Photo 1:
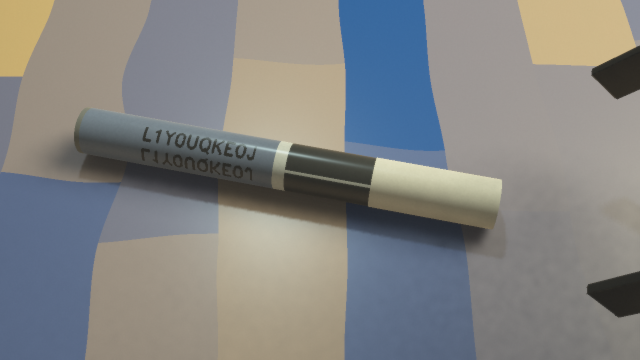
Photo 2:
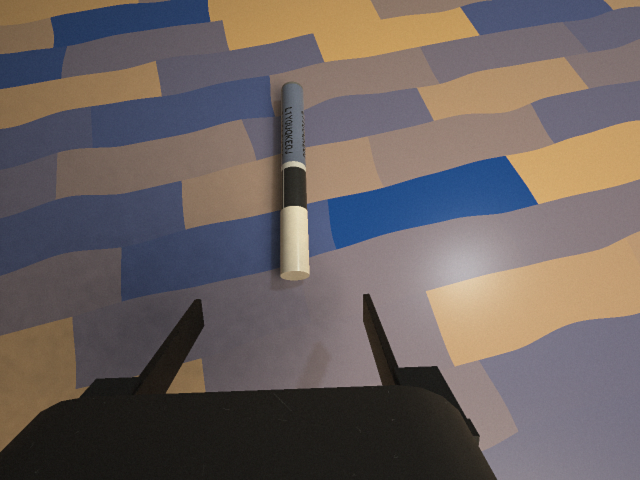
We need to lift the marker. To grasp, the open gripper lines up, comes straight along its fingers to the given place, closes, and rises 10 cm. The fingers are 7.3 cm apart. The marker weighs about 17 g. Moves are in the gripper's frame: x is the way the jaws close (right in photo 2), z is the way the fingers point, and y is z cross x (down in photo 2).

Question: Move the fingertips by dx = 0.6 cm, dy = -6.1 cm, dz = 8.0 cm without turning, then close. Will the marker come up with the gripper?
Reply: Yes.

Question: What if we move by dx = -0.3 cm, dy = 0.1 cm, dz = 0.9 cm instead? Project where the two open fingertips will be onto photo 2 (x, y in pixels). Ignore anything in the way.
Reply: [203, 306] and [354, 301]

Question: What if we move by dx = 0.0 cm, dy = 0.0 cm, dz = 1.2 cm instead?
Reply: [210, 300] and [359, 295]

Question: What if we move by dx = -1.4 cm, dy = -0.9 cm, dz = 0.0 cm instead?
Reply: [169, 295] and [331, 290]

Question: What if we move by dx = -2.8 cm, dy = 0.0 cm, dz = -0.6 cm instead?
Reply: [135, 320] and [302, 314]

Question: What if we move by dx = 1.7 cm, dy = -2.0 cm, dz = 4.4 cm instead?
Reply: [251, 243] and [381, 239]

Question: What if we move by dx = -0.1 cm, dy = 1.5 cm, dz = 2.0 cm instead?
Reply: [215, 321] and [354, 317]

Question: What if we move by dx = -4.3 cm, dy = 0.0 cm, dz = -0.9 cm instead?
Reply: [95, 324] and [265, 319]
